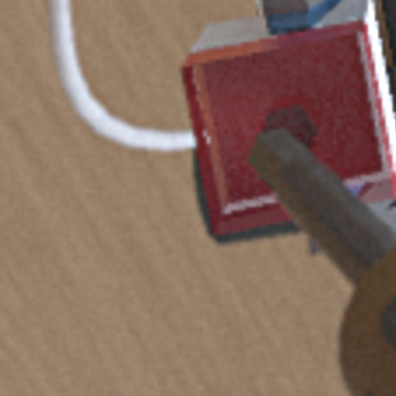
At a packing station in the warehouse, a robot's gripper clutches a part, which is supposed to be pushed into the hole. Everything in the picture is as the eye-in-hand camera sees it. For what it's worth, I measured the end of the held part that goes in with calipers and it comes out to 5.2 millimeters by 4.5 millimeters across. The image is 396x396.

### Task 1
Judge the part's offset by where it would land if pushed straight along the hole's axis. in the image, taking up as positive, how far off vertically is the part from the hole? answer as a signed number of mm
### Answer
+2 mm
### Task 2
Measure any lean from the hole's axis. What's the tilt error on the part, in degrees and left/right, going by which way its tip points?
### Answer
19° left
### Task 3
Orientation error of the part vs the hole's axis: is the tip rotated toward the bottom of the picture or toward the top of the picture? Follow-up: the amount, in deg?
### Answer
Up, 3°
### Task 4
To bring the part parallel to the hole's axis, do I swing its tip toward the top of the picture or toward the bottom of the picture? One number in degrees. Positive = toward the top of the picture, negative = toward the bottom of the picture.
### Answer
-3
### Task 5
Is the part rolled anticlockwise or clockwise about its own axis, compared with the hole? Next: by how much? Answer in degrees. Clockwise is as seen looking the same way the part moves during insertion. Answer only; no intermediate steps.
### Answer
Clockwise, 2°
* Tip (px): (273, 152)
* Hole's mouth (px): (288, 133)
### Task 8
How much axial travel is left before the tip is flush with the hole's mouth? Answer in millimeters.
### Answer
Unclear from nearly end-on: probably 4 to 25 mm. A side view would settle it.
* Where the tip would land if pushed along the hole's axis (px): (285, 116)
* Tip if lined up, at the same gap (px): (276, 171)
